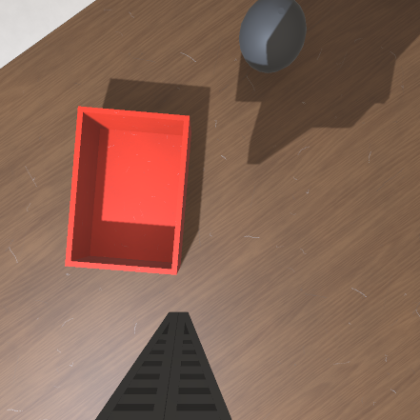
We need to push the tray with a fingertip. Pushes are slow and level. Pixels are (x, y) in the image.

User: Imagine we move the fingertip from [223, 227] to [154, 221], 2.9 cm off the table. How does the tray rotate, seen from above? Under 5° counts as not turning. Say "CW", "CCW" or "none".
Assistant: CW
